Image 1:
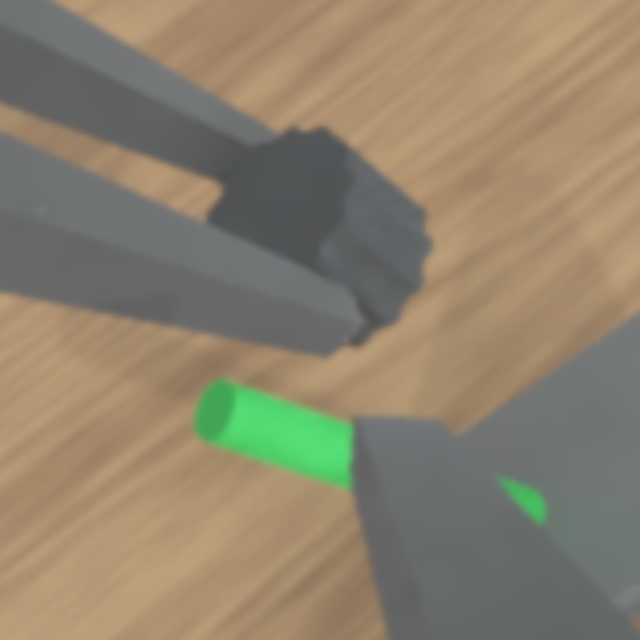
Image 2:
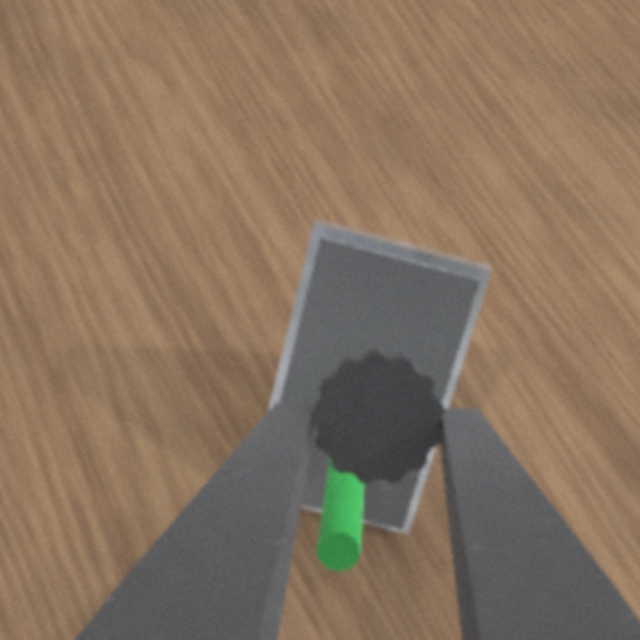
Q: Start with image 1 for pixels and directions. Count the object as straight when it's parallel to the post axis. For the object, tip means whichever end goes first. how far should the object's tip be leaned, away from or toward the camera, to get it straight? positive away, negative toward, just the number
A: -8°

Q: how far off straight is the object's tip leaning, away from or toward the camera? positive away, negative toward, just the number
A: +8°

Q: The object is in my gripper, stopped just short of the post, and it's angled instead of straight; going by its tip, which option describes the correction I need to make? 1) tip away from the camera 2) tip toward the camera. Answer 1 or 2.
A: 2

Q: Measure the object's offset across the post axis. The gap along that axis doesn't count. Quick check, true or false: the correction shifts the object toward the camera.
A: False

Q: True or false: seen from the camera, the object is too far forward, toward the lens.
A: True

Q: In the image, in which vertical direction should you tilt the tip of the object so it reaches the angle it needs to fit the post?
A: Up

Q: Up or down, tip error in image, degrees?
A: Down 11°

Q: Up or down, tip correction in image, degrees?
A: Up 11°

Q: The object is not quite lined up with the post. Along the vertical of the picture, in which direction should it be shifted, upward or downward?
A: Downward

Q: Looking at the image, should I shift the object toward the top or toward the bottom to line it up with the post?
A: Shift it toward the bottom of the image.

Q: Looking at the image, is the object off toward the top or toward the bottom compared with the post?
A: It's off toward the top of the image.
